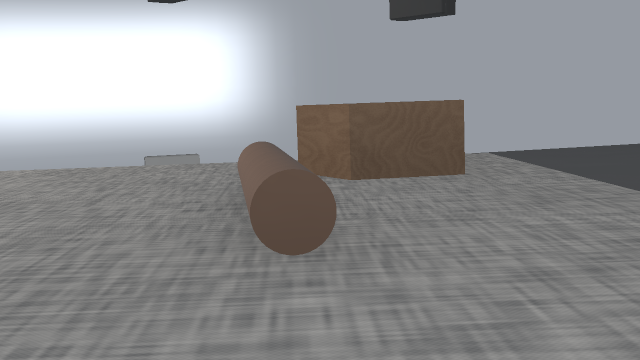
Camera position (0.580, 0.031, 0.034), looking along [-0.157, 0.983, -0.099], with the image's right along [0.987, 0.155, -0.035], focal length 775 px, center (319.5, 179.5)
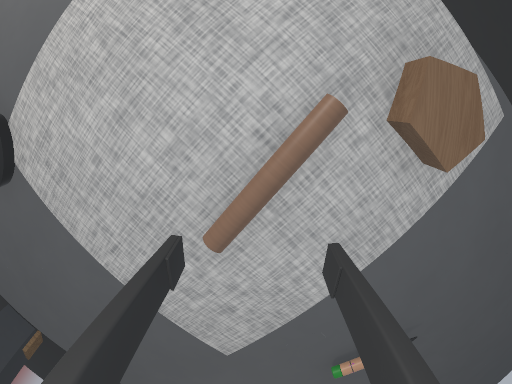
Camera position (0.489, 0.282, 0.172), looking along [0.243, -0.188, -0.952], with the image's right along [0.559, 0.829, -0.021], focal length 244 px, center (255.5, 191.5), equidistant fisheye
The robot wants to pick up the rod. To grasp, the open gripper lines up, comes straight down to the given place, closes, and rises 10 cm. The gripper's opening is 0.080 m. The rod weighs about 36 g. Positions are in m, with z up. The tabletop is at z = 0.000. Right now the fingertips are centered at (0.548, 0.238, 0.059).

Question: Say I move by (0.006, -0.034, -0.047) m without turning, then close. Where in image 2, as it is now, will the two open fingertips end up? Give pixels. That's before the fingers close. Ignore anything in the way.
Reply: (174, 245) and (275, 252)

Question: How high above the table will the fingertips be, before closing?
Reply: 0.012 m

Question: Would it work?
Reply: No

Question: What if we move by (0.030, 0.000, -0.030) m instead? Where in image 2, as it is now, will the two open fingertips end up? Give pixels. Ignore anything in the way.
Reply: (222, 259) and (333, 263)

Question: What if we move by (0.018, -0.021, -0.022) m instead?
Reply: (188, 266) and (303, 272)

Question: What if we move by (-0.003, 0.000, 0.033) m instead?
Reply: (160, 283) and (337, 293)

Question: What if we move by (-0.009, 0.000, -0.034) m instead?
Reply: (189, 215) and (307, 221)

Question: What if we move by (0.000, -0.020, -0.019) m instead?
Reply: (170, 249) and (291, 257)

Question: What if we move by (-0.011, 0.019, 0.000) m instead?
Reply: (195, 220) and (345, 226)

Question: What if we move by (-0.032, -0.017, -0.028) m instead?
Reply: (148, 205) and (268, 212)

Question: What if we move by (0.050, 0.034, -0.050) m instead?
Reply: (276, 243) and (371, 244)
